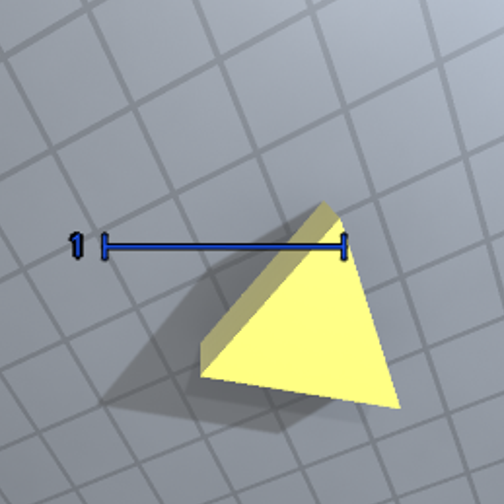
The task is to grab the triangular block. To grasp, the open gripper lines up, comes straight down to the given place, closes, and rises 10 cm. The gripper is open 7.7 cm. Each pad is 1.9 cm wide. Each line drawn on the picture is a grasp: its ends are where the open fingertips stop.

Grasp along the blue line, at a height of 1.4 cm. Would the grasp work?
No
